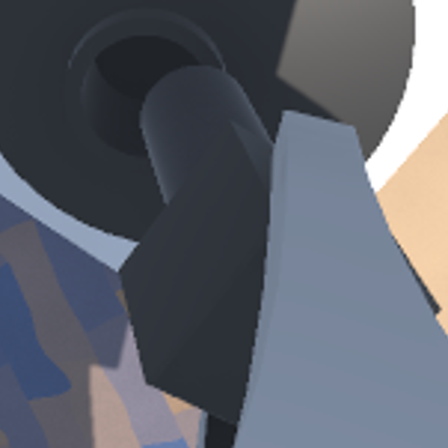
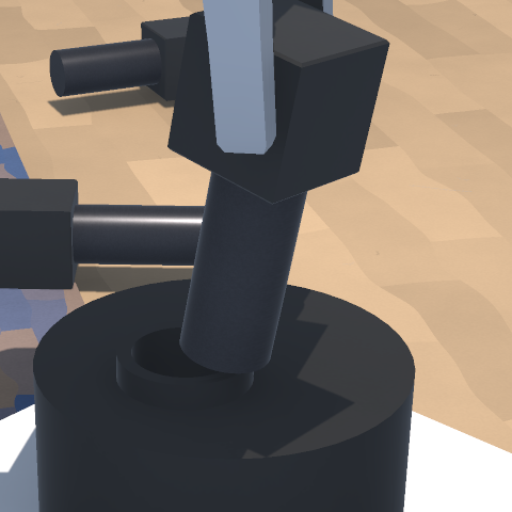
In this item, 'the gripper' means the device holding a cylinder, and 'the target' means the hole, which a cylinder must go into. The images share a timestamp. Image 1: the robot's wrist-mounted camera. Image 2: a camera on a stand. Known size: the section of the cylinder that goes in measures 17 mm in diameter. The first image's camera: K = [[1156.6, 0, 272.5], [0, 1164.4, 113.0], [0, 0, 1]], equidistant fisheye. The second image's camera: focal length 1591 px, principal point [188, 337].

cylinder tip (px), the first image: [195, 116]
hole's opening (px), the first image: [145, 97]
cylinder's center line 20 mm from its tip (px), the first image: [220, 174]
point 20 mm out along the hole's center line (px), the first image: [142, 146]
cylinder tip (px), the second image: [225, 348]
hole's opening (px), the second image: [185, 351]
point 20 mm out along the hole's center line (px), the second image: [185, 253]
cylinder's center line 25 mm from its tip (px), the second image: [249, 228]
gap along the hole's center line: 2 mm
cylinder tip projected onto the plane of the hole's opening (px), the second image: [225, 359]
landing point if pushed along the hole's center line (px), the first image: [194, 111]
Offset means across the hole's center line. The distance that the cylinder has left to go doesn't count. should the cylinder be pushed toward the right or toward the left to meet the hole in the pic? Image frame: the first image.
toward the left
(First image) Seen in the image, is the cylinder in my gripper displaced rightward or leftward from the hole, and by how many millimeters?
Rightward, 8 mm
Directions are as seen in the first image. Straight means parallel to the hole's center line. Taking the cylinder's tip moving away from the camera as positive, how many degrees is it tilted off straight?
-3°
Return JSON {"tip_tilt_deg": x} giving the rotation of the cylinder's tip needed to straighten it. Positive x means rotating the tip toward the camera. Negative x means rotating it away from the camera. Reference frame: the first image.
{"tip_tilt_deg": -3}
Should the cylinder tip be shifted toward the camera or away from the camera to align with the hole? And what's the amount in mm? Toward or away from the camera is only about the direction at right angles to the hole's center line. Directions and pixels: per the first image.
toward, 2 mm
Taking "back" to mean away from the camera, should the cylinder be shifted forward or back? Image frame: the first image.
forward
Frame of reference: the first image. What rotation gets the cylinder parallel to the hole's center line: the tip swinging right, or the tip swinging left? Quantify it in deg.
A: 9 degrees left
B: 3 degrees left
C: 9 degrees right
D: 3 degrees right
C
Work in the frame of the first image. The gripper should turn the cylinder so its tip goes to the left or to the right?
So the tip goes to the right.
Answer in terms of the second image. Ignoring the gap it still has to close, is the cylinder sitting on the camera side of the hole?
Yes
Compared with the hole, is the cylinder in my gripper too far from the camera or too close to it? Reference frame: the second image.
It's too close to the camera.
